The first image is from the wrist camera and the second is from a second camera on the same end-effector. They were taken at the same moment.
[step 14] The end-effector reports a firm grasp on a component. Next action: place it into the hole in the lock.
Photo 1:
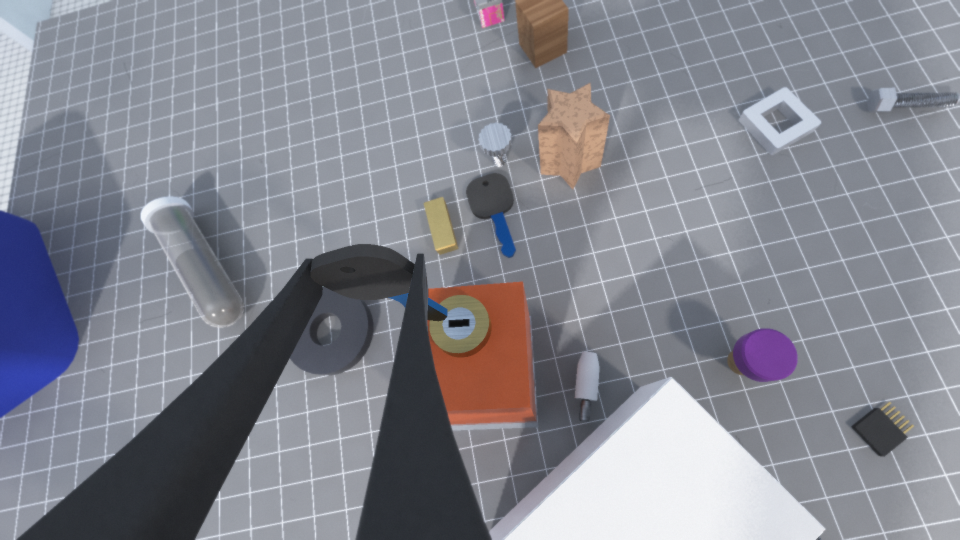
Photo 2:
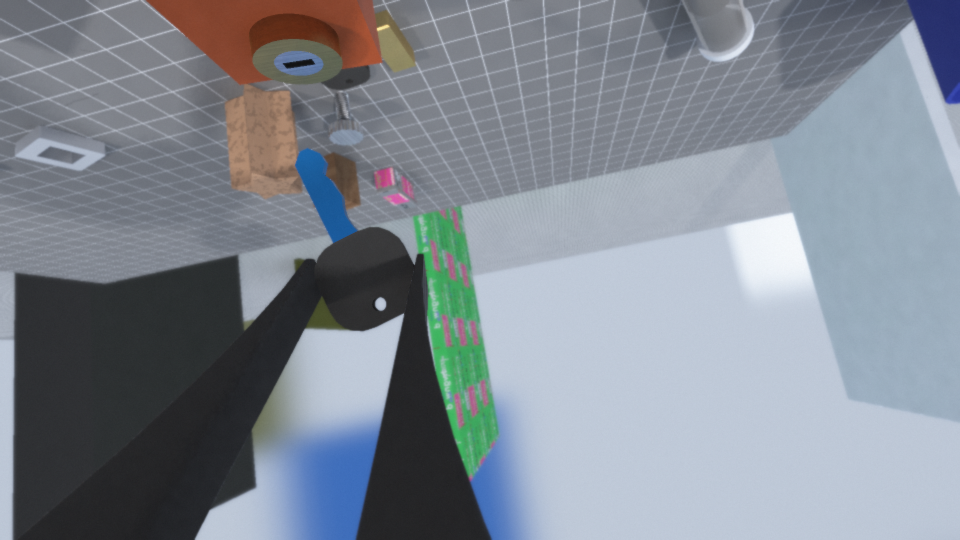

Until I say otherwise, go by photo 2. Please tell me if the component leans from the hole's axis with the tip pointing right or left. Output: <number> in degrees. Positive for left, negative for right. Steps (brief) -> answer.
Tip at [305, 151]
50 mm back along its center line: [380, 302]
If it were straight, that would be at [330, 318]
The difference has a component of 51.1 px right
At about 3.6 px/mm, that's 51.1 / 3.6 = 14.2 mm
Its tail end leans asin(14.2 / 50) = 16° that way, so its tip points left
Answer: 16
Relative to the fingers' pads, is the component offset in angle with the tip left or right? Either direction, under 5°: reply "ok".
left
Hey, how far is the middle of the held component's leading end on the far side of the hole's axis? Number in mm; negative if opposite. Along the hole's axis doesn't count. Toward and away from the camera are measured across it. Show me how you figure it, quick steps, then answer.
Photo 2: tip at [305, 151], hole at [299, 63]
Photo 1: tip at [441, 317], hole at [458, 323]
Let g be the gap along the axis, d the offset away from photo 2's camera, and s the offset to the right in photo 2
s ≈ -2.0 mm
In photo 2 it looks 23.6 mm out along the axis: 0.87 g + 0.49 d = 23.6
In photo 1 it looks -4.1 mm across the axis (right is positive): 0.76 d - 0.65 s = -4.1
Solving: g = 31.1 mm, d = -7.1 mm
Answer: -7.1
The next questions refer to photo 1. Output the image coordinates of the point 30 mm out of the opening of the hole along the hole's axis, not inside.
[443, 299]
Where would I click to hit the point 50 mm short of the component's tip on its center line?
[349, 264]
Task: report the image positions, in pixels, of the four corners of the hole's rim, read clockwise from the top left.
[448, 320], [469, 318], [469, 326], [448, 327]
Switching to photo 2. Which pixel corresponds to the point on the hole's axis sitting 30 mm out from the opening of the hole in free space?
[313, 155]
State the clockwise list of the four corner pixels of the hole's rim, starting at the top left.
[282, 63], [311, 58], [315, 64], [286, 68]
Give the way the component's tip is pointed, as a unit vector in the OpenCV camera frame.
[-0.45, -0.89, 0.03]
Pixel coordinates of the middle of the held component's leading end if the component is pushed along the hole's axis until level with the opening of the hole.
[290, 50]
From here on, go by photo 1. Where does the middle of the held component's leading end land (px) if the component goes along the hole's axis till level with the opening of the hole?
[458, 339]
